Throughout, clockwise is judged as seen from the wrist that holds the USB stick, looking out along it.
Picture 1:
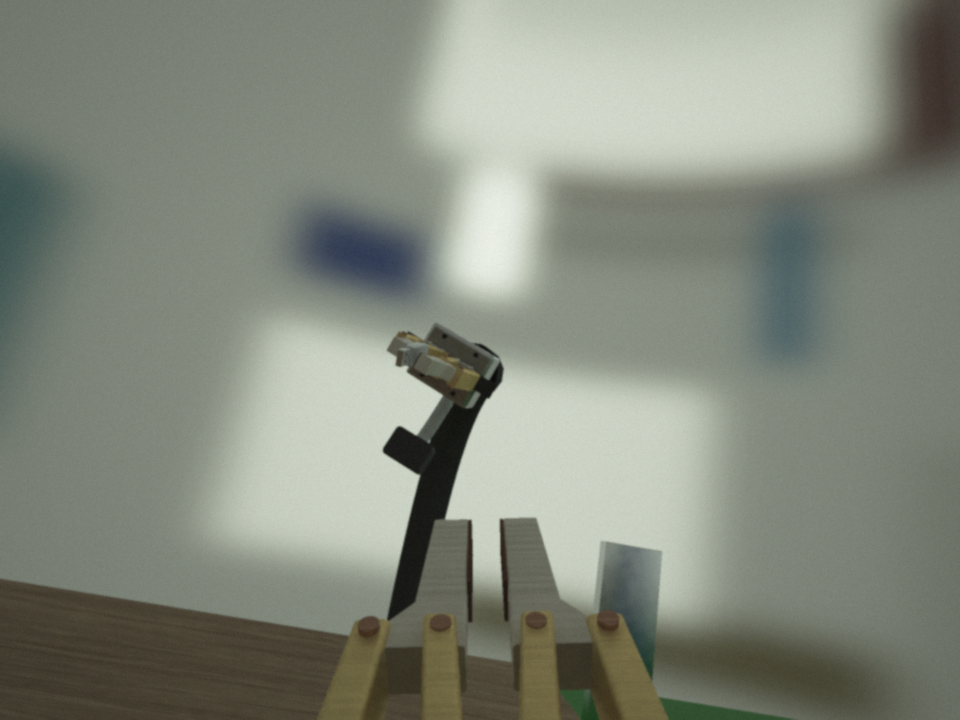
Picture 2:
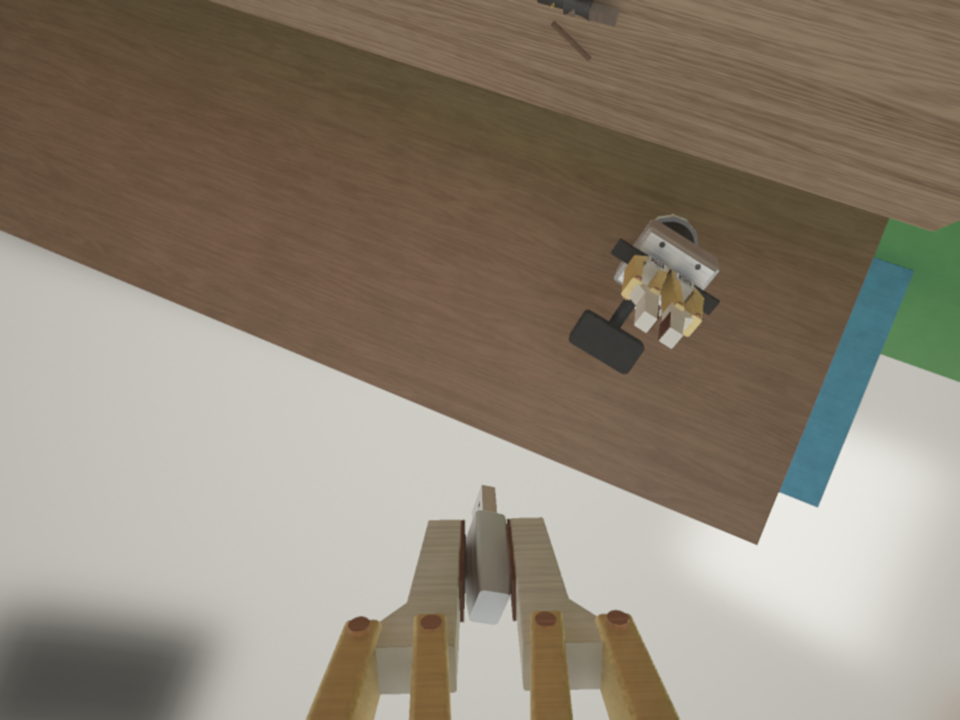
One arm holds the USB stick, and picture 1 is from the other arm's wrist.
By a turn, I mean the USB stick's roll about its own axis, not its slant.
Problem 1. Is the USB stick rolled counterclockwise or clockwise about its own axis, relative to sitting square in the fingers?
Clockwise
